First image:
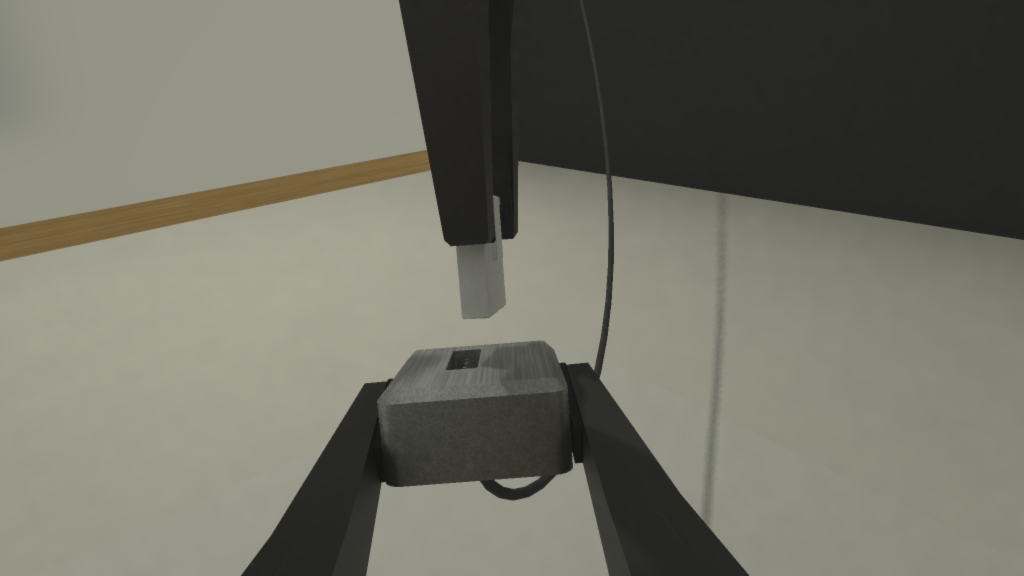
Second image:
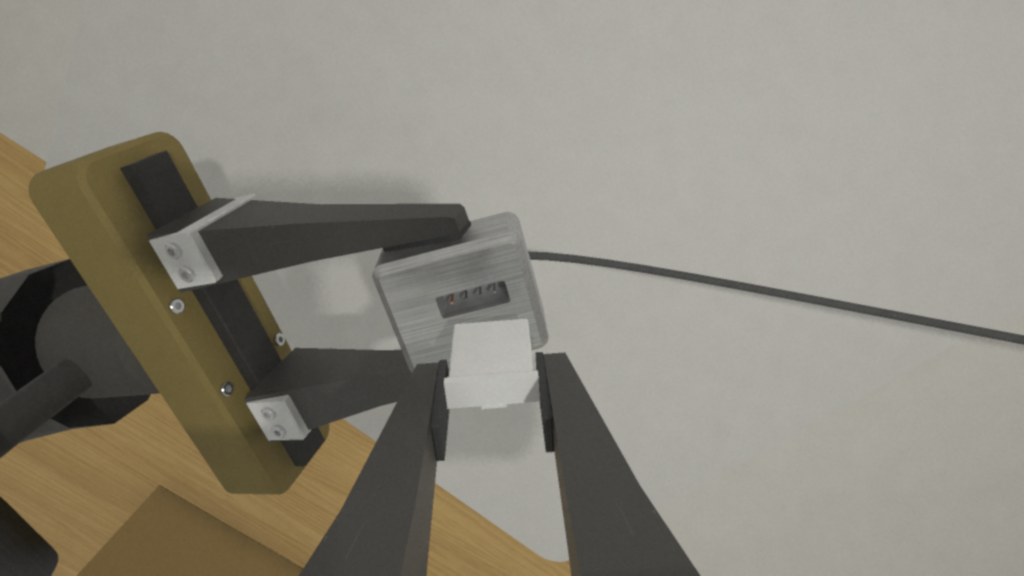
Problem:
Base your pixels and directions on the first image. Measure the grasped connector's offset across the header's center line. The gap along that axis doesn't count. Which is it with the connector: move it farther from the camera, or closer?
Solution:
Move it closer to the camera, 3 mm.
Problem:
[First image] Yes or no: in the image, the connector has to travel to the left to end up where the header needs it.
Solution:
Yes
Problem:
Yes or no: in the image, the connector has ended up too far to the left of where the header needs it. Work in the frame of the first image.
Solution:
No
